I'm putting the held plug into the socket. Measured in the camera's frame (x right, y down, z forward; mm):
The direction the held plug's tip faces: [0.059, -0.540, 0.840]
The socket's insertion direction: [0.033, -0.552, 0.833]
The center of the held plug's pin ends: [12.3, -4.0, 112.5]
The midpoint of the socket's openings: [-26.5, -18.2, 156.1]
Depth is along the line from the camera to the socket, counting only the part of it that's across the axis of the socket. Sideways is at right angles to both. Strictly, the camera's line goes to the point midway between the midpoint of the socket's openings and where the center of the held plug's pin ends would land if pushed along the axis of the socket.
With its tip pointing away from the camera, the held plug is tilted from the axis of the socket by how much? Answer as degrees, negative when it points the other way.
1
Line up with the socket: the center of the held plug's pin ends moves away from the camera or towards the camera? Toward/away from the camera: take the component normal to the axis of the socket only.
away
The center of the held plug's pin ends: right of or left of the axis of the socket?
right
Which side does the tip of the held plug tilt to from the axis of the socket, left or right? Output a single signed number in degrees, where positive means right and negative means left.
2
